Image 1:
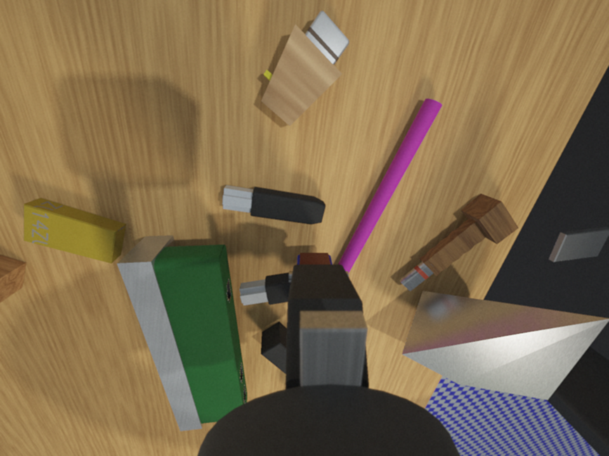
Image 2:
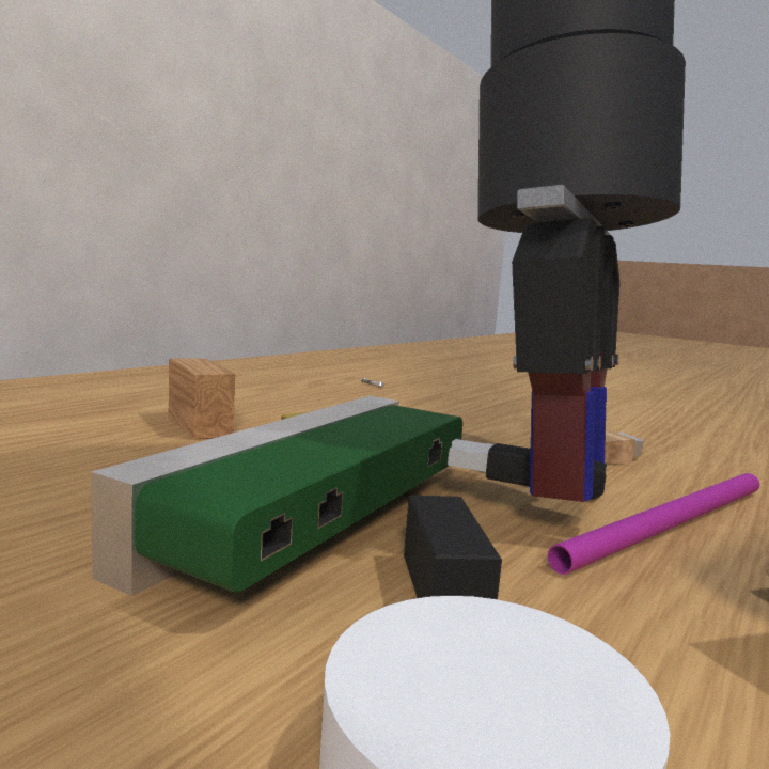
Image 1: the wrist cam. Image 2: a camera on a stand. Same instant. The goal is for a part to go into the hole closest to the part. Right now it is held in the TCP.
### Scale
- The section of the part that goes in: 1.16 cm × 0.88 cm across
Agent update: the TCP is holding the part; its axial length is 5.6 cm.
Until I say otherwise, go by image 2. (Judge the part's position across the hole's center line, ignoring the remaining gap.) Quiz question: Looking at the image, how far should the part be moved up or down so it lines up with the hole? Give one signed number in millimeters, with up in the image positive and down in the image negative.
-1 mm

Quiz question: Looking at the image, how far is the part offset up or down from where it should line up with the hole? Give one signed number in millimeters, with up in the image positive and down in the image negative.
+1 mm

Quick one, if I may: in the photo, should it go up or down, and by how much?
Down, 1 mm

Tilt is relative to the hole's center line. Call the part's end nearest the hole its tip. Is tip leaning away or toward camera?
toward

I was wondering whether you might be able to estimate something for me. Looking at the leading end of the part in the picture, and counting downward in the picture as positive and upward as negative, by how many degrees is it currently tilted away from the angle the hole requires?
+2°

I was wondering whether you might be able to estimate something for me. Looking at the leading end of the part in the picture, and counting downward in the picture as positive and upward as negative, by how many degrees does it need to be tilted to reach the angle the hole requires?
-2°

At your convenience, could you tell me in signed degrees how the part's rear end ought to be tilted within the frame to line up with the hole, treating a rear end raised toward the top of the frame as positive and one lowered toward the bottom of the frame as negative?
-2°

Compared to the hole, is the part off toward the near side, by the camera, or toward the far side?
Toward the near side, 2 mm.

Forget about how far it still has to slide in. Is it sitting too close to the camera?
Yes
